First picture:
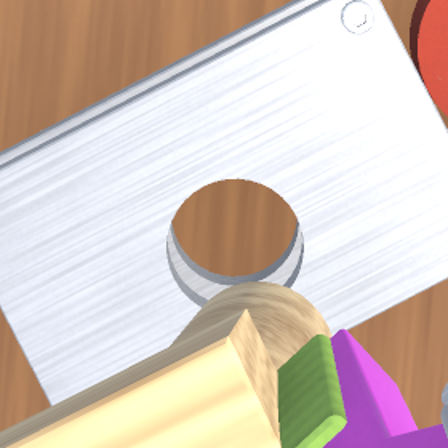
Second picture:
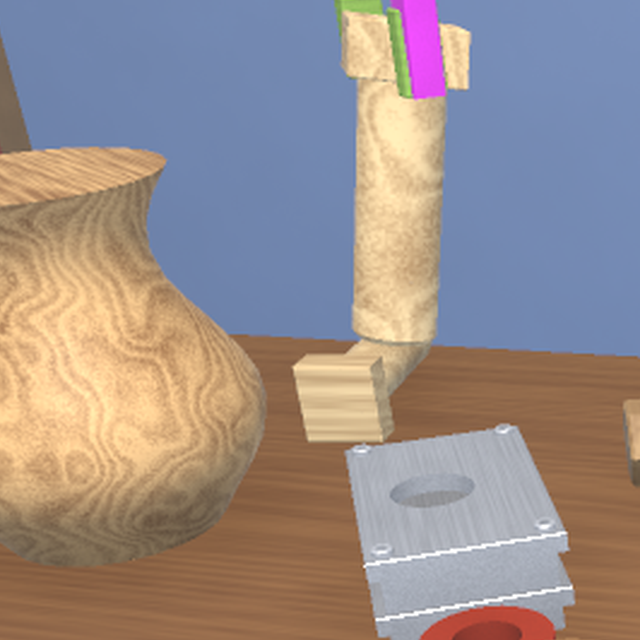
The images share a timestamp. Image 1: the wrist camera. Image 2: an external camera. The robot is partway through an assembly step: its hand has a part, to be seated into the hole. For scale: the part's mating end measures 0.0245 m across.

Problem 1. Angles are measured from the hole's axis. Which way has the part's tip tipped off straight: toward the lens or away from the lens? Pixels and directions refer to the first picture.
Away from the lens, by 9°.

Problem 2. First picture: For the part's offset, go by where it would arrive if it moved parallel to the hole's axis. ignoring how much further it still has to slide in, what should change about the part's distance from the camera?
make it closer

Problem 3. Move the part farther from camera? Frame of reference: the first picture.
No

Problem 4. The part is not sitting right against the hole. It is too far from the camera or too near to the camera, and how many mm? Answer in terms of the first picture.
Too far from the camera, by 2.7 mm.

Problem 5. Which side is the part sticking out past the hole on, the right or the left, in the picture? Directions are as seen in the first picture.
right

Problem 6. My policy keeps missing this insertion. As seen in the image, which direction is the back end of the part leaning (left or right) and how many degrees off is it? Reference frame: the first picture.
Left, 8 degrees

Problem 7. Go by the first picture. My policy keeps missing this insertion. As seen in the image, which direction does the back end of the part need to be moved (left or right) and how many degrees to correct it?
Right, 8 degrees

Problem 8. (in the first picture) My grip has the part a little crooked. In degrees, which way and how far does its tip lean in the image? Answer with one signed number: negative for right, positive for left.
-8°
